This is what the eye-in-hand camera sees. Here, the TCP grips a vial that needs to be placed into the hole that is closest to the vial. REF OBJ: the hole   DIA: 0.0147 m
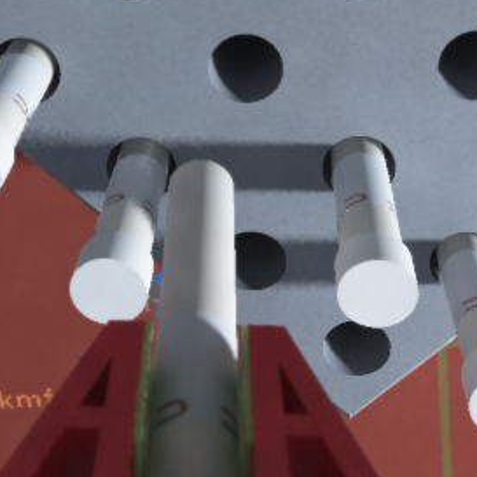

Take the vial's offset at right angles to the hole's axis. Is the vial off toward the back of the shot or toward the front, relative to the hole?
Toward the back
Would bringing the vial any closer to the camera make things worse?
No
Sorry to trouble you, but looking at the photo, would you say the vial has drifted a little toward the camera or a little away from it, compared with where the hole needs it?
away
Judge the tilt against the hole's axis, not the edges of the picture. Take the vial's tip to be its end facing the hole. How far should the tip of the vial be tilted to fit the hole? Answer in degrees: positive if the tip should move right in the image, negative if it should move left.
+4°
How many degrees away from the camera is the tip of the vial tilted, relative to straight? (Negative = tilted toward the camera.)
-4°
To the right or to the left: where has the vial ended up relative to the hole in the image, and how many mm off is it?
To the left, 5.6 mm
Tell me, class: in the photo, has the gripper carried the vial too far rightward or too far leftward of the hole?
It has carried it too far leftward.
